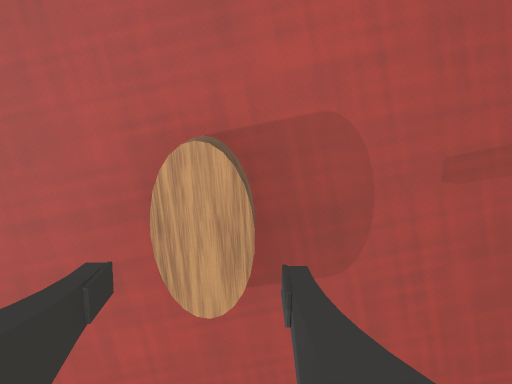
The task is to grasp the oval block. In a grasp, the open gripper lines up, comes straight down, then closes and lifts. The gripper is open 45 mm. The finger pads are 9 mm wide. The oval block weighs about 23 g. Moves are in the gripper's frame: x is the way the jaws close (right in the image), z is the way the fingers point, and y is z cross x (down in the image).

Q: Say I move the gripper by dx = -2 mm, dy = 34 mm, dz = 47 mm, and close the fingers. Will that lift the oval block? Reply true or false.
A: false
